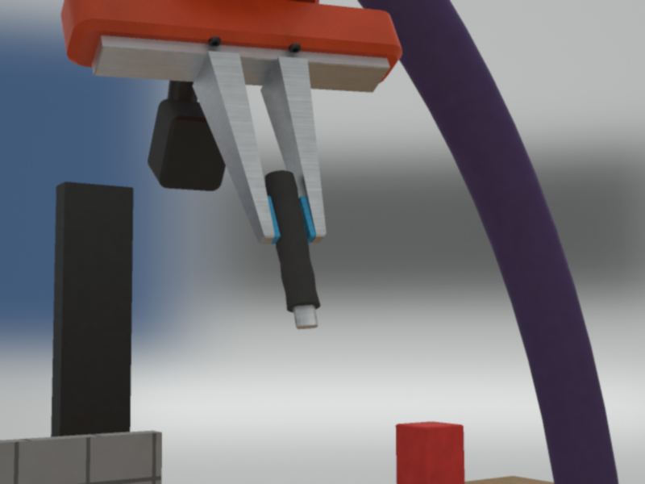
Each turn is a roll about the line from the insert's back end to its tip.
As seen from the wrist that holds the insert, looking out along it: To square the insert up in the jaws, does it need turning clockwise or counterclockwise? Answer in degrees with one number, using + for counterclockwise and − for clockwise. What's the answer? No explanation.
9.4
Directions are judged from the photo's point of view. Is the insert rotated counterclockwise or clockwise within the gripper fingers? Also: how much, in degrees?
Counterclockwise, 9.4°
